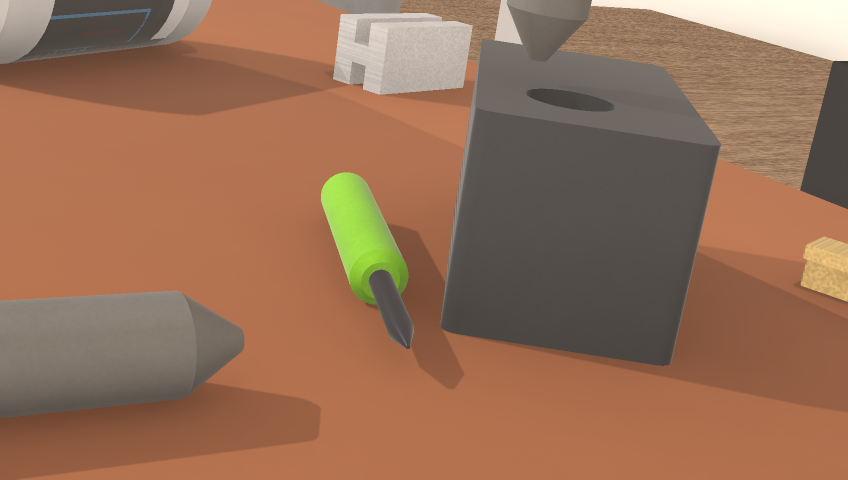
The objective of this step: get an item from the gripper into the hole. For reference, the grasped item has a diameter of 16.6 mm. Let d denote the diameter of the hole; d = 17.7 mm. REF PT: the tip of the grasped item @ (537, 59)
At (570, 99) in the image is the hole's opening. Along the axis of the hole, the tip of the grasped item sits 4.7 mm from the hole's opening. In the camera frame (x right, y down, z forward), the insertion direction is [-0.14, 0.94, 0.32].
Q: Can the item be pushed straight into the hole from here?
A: No. Move the item 7.9 mm right and 12.6 mm to the near side. Then slide it straight in.
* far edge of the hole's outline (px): (571, 91)
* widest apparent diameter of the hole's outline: 91 px
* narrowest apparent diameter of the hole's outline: 17 px
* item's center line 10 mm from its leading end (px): (547, 10)
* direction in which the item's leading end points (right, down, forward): [-0.18, 0.93, 0.32]
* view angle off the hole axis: 79°
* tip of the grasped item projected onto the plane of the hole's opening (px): (533, 81)
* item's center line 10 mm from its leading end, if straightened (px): (545, 10)
